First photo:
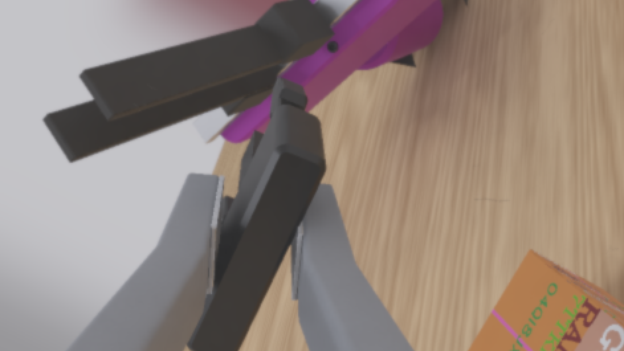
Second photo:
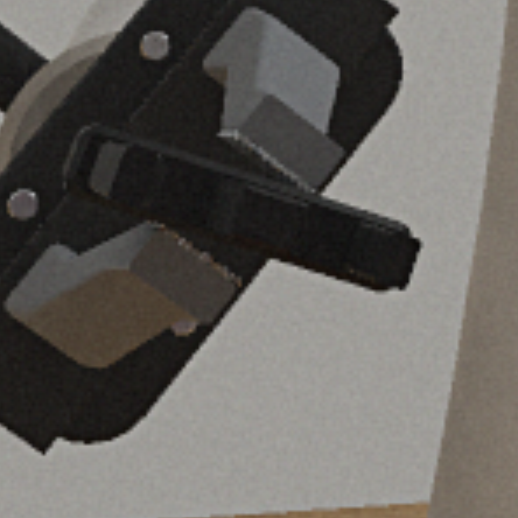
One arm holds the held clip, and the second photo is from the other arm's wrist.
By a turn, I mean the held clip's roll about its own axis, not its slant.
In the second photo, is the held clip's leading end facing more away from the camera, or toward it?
Toward
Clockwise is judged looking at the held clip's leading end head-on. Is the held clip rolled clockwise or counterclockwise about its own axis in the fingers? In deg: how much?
Counterclockwise, 19 degrees
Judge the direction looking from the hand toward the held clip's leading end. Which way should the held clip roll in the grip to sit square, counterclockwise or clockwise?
Counterclockwise
